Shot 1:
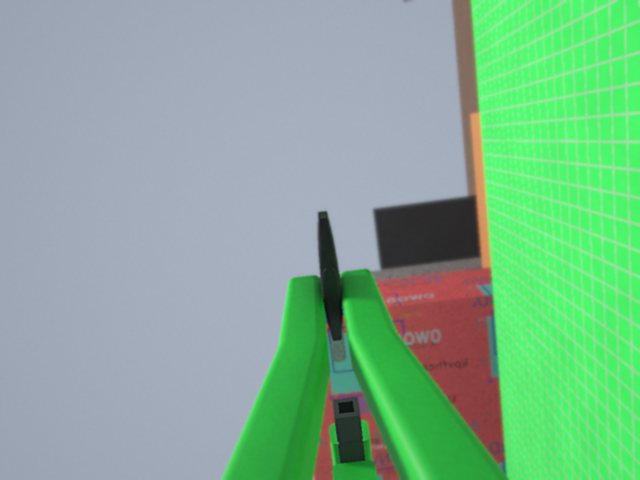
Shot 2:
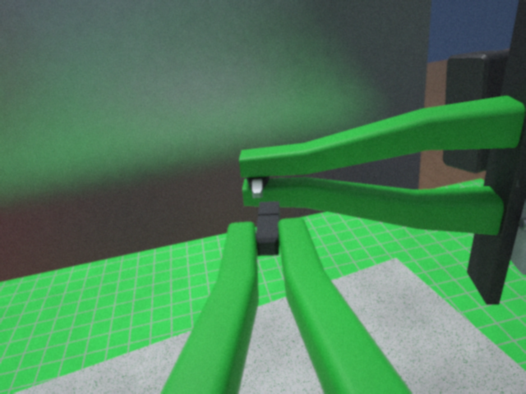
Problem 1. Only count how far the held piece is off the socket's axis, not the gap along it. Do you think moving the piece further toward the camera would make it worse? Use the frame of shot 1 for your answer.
No
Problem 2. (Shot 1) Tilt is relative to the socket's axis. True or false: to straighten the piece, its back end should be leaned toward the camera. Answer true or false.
true
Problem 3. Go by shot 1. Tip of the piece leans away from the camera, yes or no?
No
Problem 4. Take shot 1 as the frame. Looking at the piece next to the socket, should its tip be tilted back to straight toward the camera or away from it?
Its tip should be tilted back away from the camera.
